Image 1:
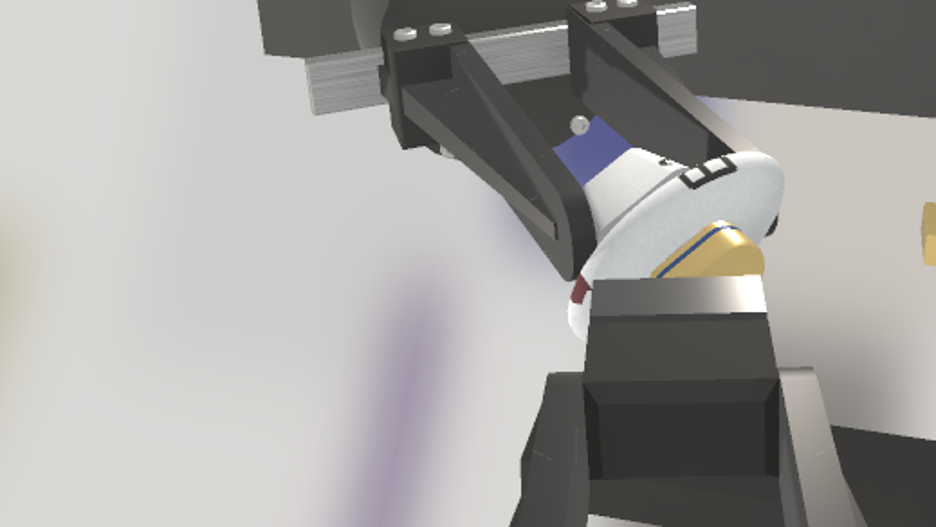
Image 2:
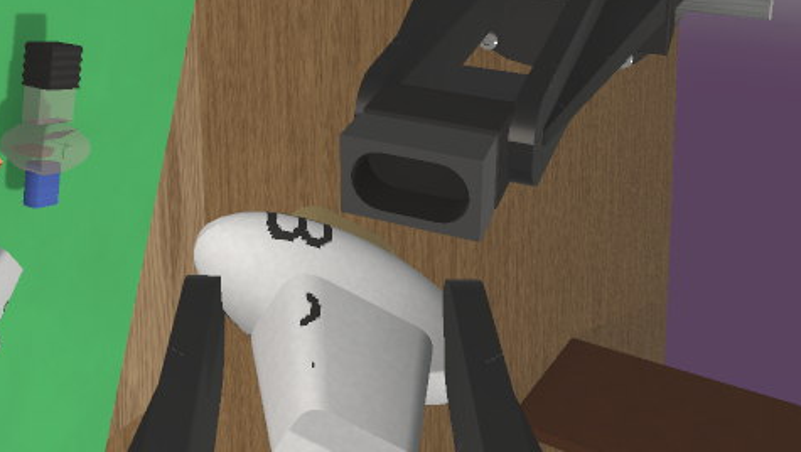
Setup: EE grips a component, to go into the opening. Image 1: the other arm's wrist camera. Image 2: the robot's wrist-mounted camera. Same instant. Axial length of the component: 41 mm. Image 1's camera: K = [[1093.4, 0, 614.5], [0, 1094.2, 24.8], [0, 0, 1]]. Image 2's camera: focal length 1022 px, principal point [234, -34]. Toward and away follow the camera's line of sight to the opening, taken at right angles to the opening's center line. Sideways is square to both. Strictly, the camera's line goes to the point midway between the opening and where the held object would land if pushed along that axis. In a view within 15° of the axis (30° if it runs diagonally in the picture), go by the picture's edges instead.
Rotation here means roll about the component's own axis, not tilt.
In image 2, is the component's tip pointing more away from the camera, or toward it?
Away

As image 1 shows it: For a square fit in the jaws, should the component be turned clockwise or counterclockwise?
Clockwise
